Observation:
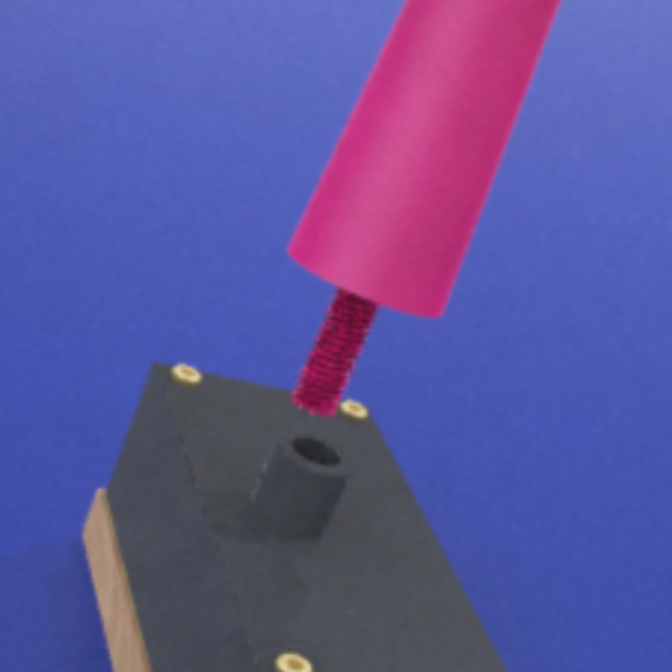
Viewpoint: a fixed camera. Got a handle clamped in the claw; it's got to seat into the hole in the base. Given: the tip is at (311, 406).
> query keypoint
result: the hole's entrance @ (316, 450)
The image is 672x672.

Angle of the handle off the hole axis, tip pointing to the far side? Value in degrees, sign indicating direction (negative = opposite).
-9
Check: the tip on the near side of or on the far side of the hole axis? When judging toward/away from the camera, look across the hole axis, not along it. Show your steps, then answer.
Tip at (311, 406), hole at (316, 450)
Gap along the axis ≈ 11.3 mm
Pushed straight in, it lands at (288, 463)
Its miss has a component of 22.4 px to the near side
Scale that way ≈ 2.61 px/mm
Offset = 22.4 / 2.61 = 8.6 mm
=> near side
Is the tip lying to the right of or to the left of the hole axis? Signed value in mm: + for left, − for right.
+3.6
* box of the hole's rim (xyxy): [292, 436, 340, 465]
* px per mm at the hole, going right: 5.8
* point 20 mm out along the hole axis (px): (358, 351)
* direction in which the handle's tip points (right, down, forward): [-0.38, 0.88, 0.29]
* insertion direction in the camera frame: [-0.36, 0.82, 0.44]
